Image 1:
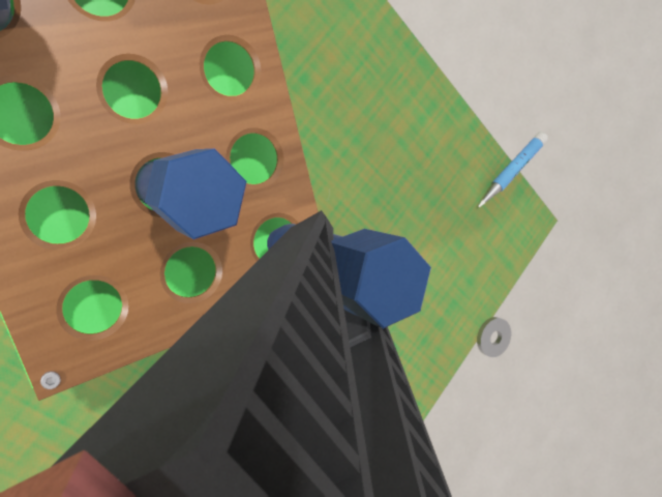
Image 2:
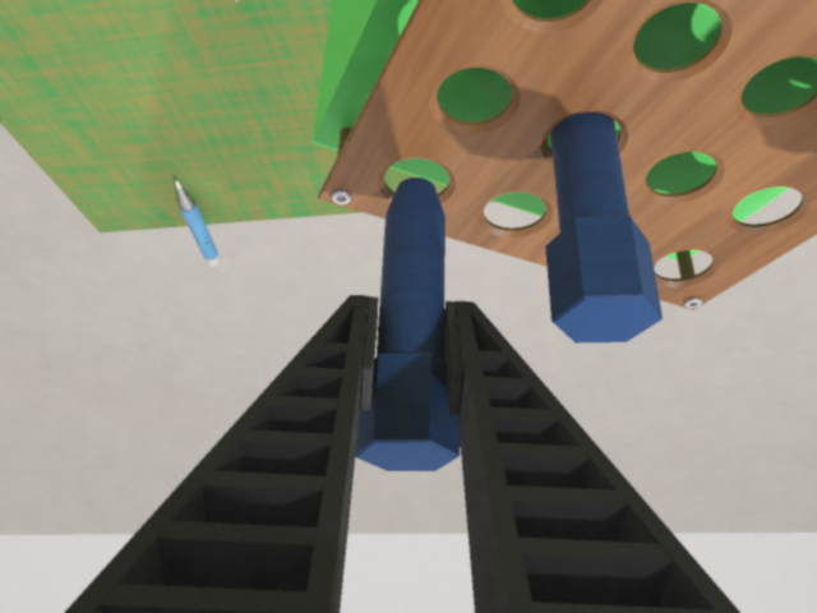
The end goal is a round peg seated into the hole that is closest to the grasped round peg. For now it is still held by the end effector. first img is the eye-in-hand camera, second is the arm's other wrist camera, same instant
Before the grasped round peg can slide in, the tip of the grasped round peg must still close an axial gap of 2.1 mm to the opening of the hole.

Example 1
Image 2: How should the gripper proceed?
It's lined up and straight, so guide it straight in.
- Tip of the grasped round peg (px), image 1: (280, 242)
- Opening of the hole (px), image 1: (278, 242)
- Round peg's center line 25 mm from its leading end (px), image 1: (308, 252)
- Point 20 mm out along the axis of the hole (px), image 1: (299, 249)
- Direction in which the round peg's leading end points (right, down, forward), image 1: [-0.46, -0.14, 0.88]
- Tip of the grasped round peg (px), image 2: (416, 190)
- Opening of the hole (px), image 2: (416, 184)
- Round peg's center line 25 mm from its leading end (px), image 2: (413, 265)
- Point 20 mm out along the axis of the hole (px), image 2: (414, 242)
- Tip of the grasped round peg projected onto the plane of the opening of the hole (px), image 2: (416, 184)
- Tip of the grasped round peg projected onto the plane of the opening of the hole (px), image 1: (278, 242)
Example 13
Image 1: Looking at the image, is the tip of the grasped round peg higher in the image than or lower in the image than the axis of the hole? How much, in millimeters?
0.0 mm
